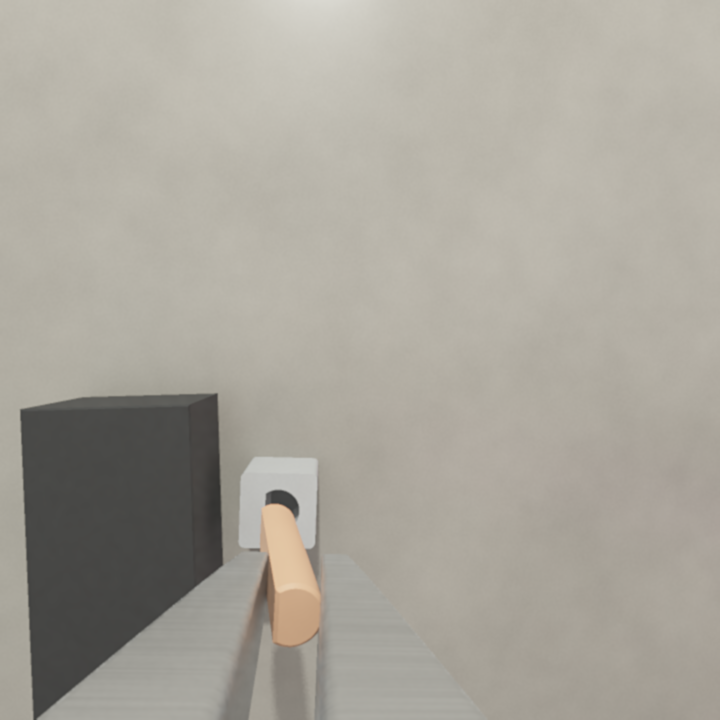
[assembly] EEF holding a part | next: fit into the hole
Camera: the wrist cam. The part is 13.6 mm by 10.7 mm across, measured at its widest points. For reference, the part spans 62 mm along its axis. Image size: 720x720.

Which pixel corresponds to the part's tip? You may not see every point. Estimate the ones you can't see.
(273, 525)

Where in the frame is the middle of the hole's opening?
(278, 510)

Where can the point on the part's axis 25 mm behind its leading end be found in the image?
(279, 553)

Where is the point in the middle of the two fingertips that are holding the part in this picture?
(294, 577)

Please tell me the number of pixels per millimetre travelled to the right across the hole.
2.9

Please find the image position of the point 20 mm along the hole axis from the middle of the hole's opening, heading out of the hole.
(272, 528)

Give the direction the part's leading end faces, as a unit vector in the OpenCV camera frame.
[-0.23, -0.04, 0.97]

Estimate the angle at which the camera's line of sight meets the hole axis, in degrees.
16

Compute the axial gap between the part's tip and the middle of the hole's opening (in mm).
18.7

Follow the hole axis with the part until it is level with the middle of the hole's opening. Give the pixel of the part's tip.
(278, 508)

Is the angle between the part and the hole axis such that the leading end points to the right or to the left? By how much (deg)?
9° left

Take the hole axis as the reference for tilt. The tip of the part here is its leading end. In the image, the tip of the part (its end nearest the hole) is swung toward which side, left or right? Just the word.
left

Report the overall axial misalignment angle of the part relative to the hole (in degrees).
9
